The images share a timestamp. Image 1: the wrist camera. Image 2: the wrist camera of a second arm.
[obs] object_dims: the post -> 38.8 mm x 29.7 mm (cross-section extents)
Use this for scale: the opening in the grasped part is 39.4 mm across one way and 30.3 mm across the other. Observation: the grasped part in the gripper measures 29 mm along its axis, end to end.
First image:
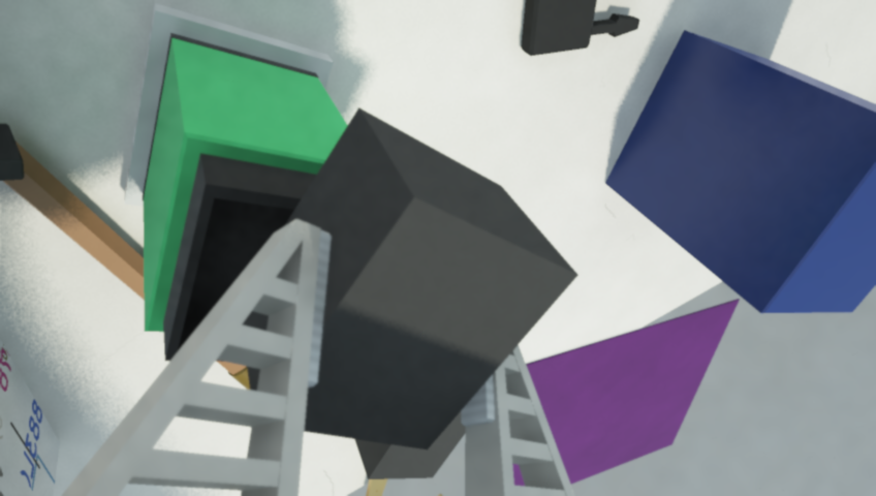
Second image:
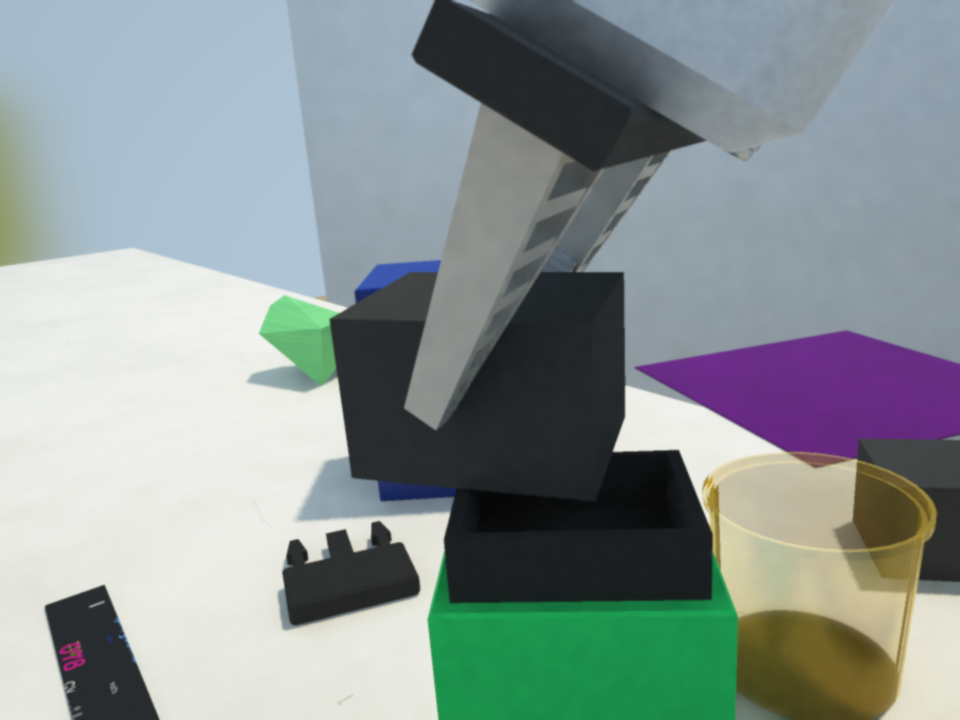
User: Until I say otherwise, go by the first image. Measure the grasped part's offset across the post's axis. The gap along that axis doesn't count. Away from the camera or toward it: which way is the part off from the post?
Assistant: toward

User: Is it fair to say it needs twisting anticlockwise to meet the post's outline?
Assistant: Yes

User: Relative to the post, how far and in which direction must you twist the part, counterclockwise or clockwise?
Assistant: Twist it 13° counterclockwise.

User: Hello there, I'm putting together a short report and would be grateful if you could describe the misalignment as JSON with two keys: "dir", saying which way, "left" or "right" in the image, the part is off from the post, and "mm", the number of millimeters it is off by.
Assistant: {"dir": "right", "mm": 21.1}

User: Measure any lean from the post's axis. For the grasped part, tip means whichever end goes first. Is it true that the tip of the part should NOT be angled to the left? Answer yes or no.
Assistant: no

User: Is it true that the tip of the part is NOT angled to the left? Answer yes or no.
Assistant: yes

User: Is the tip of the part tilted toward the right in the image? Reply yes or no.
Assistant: yes

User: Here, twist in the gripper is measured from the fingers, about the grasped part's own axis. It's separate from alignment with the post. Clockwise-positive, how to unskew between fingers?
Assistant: +3°
